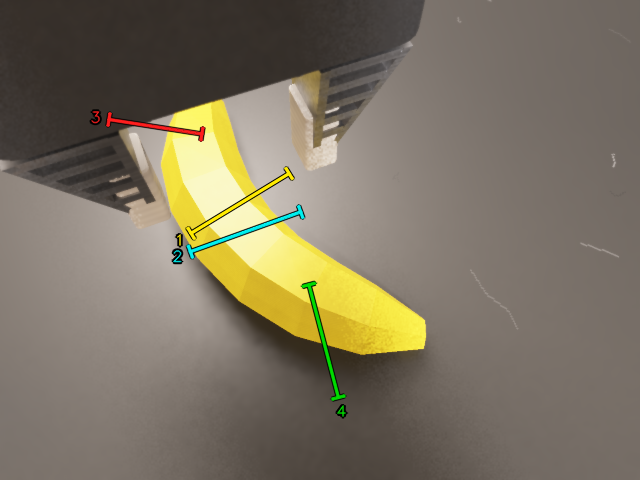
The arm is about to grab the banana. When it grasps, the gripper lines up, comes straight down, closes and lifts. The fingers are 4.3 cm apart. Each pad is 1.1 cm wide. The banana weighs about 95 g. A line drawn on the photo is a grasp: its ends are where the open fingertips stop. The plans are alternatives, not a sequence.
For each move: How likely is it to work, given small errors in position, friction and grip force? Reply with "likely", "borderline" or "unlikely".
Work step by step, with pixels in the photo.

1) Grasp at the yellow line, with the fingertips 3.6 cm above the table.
Open fingertips: (191, 233) and (289, 173)
Way in: clear.
Between the pads: nothing. They close 0.5 cm short of it.
Answer: unlikely

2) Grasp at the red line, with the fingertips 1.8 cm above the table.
Open fingertips: (108, 119) and (201, 134)
Way in: a finger hits the banana at (213, 132).
Answer: unlikely
